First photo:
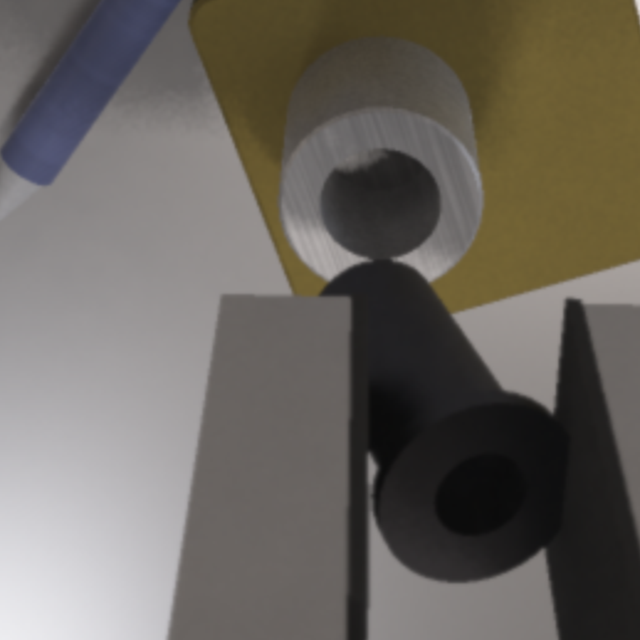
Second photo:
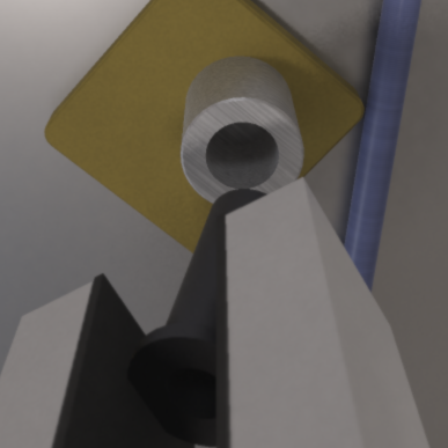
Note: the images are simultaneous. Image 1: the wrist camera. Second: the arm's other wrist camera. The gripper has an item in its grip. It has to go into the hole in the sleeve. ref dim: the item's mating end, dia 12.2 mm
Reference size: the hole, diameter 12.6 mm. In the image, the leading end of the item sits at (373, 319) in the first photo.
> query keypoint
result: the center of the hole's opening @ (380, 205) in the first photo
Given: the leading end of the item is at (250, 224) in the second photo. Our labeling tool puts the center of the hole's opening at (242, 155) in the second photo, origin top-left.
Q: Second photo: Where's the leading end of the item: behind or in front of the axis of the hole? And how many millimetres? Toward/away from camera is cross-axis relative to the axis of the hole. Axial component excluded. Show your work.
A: The second photo: tip at (250, 224), hole at (242, 155)
The first photo: tip at (373, 319), hole at (380, 205)
Let g be the gap along the axis, d the offset away from the second photo's camera, and s the offset to the right in the second photo
s ≈ 0.5 mm
In the second photo it looks 9.6 mm out along the axis: 0.44 g + 0.9 d = 9.6
In the first photo it looks 10.4 mm out along the axis: 0.42 g - 0.8 d - 0.43 s = 10.4
Solving: g = 23.6 mm, d = -0.9 mm
=> in front, 0.9 mm
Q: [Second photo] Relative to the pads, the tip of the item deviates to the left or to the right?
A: right
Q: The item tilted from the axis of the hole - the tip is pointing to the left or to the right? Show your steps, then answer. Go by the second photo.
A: Tip at (250, 224)
20 mm back along its center line: (218, 328)
If it were straight, that would be at (257, 312)
The difference has a component of 40.8 px to the left
At about 8.35 px/mm, that's 40.8 / 8.35 = 4.9 mm
Its rear end leans asin(4.9 / 20) = 14° that way, so its tip points to the right
=> right
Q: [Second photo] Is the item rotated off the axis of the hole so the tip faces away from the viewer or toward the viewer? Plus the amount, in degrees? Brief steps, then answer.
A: Tip at (250, 224)
20 mm back along its center line: (218, 328)
If it were straight, that would be at (257, 312)
The difference has a component of 17.6 px away from the viewer
At about 7.16 px/mm, that's 17.6 / 7.16 = 2.5 mm
Its rear end leans asin(2.5 / 20) = 7° that way, so its tip points toward the viewer
=> toward, 7 degrees
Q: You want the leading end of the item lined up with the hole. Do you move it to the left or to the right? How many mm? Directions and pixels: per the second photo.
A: left, 0.5 mm
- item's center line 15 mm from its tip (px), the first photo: (423, 400)
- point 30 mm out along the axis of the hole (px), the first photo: (383, 347)
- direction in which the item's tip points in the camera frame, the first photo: [-0.27, -0.47, 0.84]
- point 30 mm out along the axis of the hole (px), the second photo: (249, 253)
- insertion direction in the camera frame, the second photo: [0.01, -0.28, 0.96]
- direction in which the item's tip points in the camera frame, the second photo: [0.25, -0.40, 0.88]
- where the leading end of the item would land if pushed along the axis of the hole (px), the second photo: (244, 151)
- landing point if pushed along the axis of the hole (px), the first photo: (372, 209)
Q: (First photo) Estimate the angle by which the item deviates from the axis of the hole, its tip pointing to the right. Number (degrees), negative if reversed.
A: -16
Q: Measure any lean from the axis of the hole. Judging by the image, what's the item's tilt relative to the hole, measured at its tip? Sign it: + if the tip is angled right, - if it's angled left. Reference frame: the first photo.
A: -16°
